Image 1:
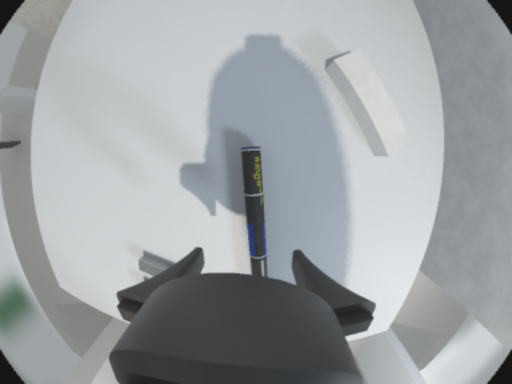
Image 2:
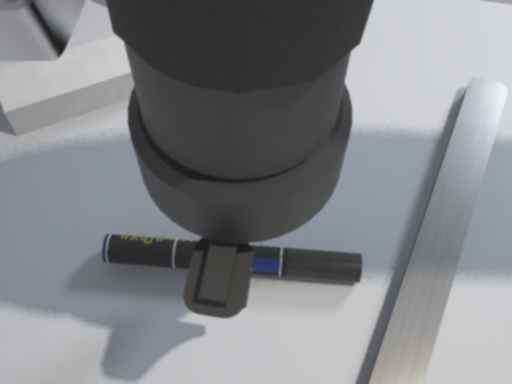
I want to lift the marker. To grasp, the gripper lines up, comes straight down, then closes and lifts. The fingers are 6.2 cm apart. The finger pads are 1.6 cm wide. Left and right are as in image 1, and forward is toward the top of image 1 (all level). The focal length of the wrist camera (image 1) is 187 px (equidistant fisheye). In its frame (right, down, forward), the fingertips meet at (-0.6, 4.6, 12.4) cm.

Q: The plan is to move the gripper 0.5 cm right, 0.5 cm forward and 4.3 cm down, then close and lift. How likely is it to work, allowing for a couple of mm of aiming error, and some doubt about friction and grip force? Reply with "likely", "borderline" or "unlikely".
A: likely
